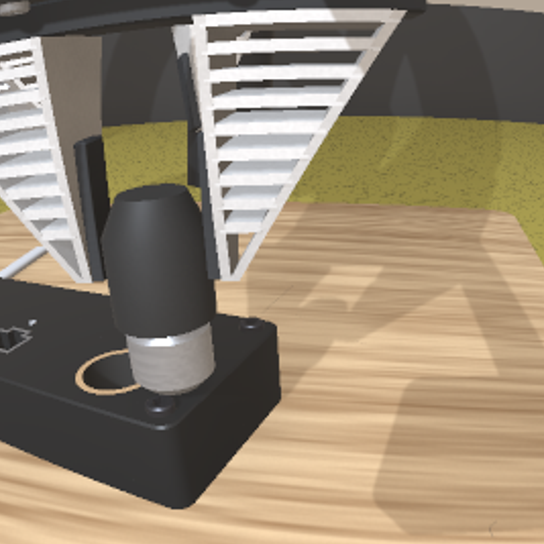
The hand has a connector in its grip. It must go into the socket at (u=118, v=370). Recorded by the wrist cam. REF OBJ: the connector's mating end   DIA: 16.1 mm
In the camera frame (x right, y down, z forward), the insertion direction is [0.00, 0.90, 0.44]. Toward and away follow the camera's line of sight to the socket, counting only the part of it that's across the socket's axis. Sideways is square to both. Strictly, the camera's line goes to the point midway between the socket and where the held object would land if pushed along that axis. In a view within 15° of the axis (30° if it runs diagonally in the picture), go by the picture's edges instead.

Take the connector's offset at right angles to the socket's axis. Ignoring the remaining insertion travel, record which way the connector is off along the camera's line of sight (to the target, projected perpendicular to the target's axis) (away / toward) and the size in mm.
Toward, 14.9 mm

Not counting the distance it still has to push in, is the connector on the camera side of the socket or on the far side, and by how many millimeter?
On the camera side, 14.9 mm.

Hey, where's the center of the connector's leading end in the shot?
[175, 379]

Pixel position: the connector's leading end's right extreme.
[203, 374]

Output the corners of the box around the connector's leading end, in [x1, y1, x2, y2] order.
[147, 364, 203, 394]

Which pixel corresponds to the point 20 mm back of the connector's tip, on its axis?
[161, 284]

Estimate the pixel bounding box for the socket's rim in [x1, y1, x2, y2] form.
[82, 352, 154, 390]

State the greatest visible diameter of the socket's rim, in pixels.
73 px

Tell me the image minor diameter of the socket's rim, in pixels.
35 px

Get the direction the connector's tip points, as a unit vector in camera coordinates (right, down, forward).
[0.00, 0.89, 0.45]

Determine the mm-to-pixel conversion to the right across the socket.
4.5

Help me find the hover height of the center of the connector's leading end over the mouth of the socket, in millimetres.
3.7 mm

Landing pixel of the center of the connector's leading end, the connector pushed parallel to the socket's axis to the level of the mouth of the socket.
[178, 395]
